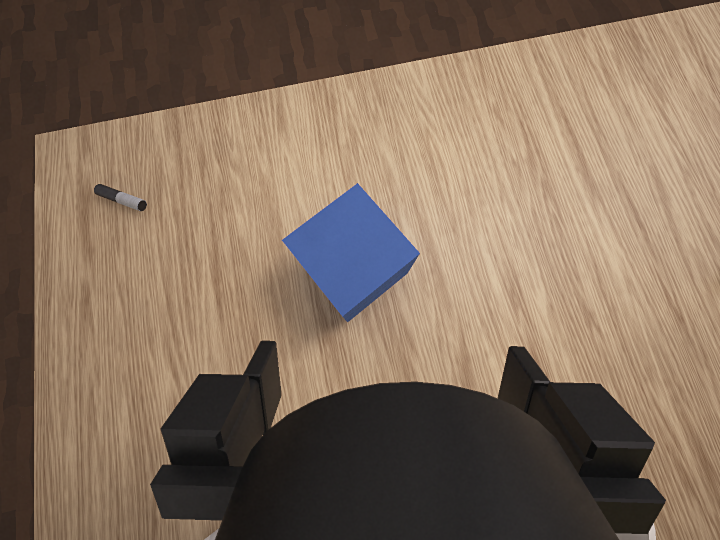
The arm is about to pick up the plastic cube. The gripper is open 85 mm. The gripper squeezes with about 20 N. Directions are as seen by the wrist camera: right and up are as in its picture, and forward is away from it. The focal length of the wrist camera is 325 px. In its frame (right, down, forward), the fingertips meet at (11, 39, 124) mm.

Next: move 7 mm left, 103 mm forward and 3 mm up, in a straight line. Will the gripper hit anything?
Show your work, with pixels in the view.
Path of the gripper's tip: (390, 371) to (366, 321)
Height above the table: 138 mm to 39 mm
Nothing is in the way.
Answer: No

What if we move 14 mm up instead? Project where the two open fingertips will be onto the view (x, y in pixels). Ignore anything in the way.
(279, 333) and (502, 338)
